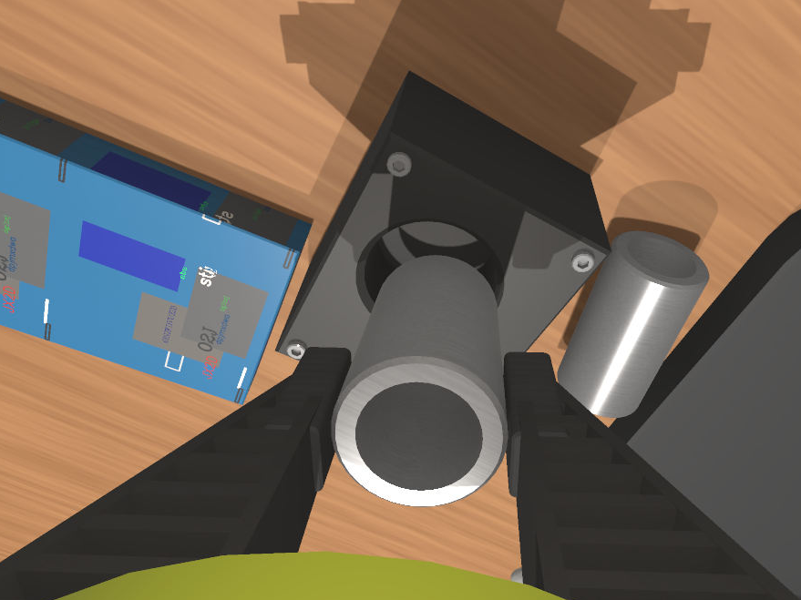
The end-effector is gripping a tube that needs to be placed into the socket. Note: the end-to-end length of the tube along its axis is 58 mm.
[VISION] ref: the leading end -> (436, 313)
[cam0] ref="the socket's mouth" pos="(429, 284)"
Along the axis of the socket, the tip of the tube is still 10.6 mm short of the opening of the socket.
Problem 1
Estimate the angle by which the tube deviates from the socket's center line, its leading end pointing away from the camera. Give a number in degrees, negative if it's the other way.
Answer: 15

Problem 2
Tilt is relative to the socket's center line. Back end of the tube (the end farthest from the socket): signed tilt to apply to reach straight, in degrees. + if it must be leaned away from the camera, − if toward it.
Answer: 15°

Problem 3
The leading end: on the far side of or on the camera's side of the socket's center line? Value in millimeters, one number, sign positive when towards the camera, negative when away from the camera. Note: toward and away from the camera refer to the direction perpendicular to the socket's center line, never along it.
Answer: -2
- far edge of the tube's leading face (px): (429, 366)
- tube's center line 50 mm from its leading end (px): (422, 415)
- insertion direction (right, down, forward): [0.04, -0.61, 0.79]
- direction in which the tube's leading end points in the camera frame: [0.03, -0.38, 0.92]
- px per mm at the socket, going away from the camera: 3.0
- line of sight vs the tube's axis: 23 degrees
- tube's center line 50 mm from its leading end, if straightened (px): (420, 467)
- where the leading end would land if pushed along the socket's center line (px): (439, 289)
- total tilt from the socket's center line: 15 degrees
